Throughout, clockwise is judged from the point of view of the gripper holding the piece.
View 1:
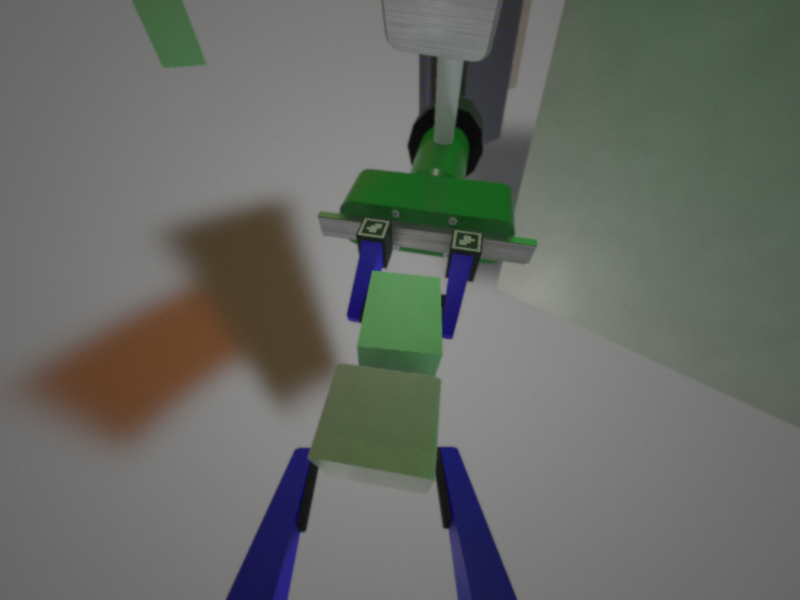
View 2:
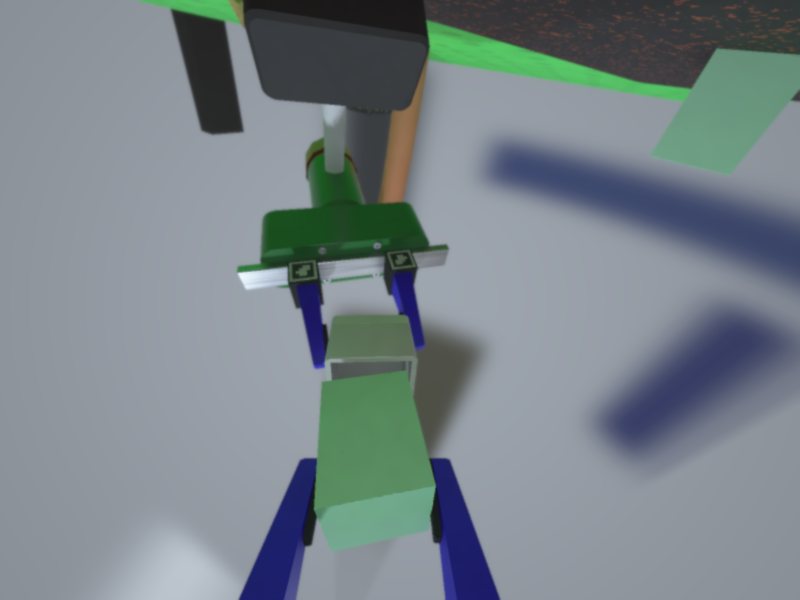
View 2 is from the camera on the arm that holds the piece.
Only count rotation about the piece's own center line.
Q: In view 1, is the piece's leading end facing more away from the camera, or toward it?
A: Toward
